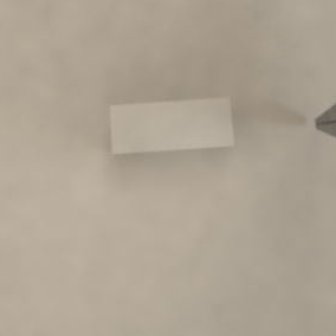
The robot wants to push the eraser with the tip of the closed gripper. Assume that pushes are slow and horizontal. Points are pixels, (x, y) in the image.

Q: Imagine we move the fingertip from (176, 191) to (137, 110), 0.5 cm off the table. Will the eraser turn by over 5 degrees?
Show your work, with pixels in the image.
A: In the image, it goes mostly up.
The center of mass is at (170, 126).
The push's line passes left of the center of mass.
Pushing up, left of the center of mass, turns it clockwise.
Answer: Yes
